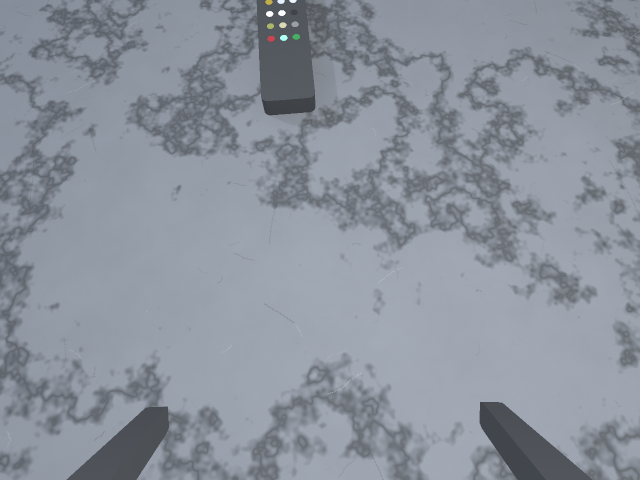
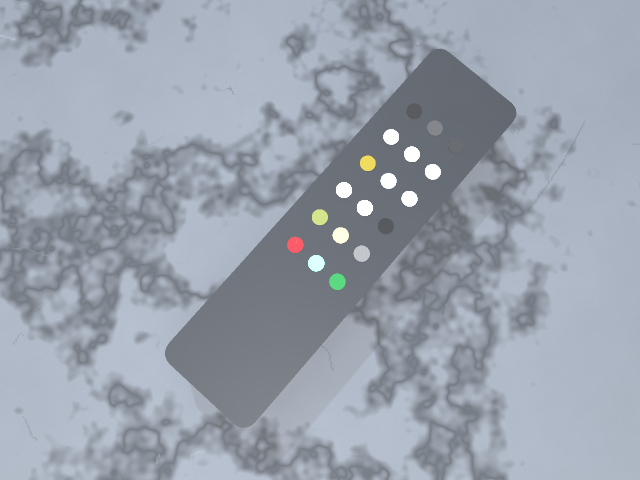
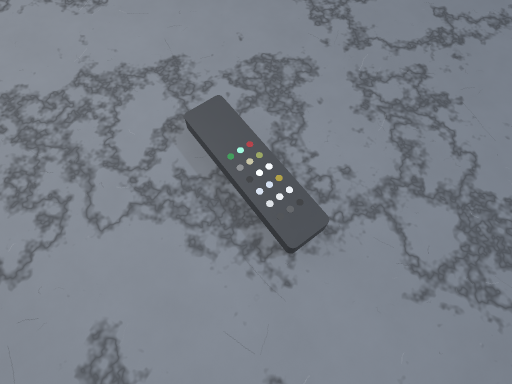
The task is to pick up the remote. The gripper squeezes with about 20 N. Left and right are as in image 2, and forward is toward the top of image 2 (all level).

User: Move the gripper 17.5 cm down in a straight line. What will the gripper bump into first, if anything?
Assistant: The table
